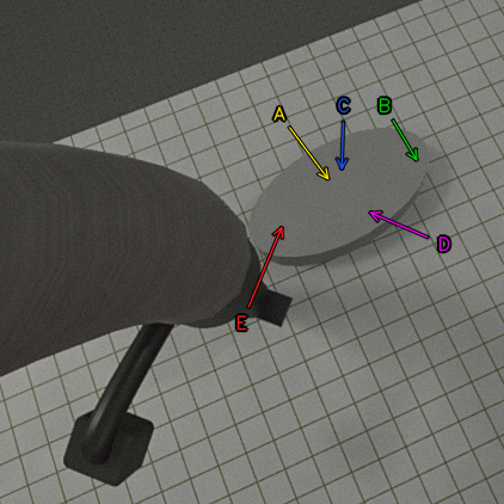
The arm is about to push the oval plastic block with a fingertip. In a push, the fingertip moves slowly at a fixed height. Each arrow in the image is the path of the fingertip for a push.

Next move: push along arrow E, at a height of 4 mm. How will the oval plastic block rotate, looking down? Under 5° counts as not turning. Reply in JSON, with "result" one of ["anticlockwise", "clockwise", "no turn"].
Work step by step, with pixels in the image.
The push goes from (248, 307) to (281, 227).
In the image, it goes mostly up.
The center of mass is at (340, 197). Projected to the push's height, it's at (340, 202).
The push's line passes left of the center of mass.
Pushing up, left of the center of mass, turns it clockwise.
Answer: {"result": "clockwise"}
